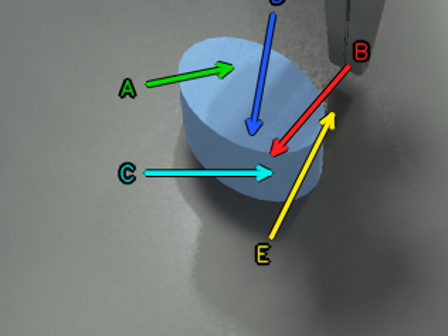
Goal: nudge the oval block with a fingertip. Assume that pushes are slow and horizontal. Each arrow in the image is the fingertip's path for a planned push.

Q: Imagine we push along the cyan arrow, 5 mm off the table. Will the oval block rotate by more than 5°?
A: Yes
